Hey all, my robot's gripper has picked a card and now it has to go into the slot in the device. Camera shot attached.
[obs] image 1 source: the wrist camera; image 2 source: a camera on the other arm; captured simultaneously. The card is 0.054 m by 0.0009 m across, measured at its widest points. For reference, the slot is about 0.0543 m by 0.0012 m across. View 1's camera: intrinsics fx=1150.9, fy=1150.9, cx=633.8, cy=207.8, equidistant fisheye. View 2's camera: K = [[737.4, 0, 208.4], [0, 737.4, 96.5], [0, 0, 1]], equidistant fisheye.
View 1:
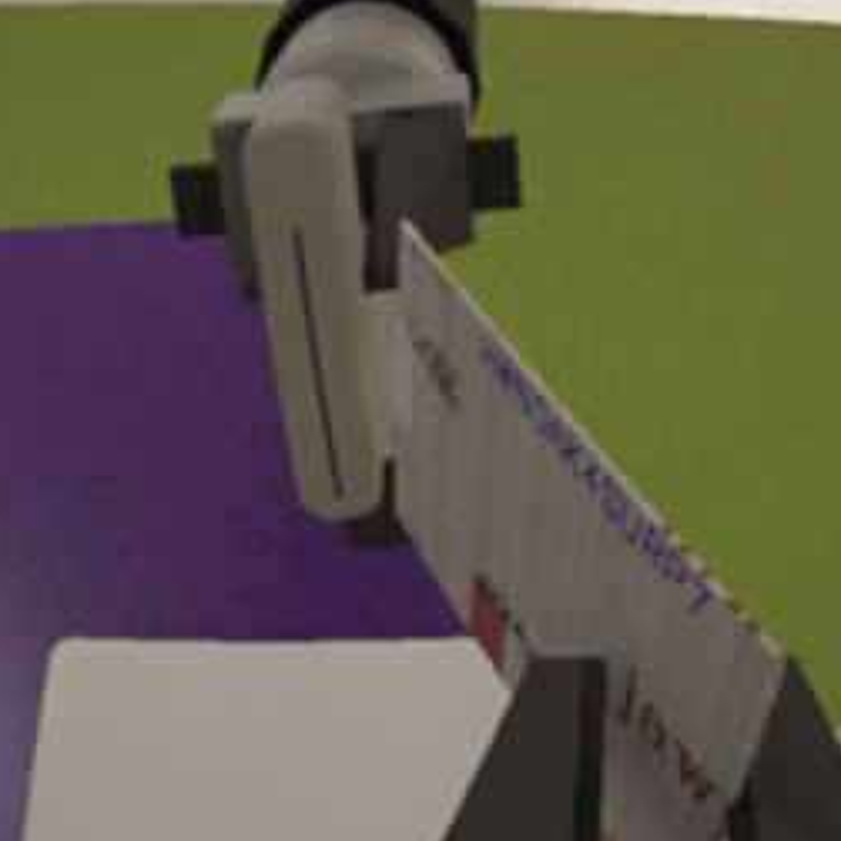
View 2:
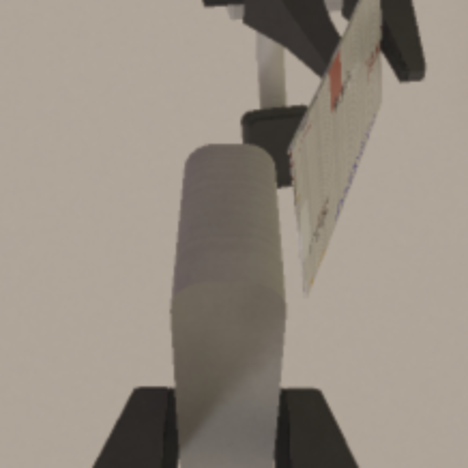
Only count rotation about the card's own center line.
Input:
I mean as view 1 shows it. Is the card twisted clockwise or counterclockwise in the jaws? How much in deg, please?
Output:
clockwise, 10 degrees

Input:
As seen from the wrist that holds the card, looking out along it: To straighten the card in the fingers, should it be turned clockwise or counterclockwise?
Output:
counterclockwise
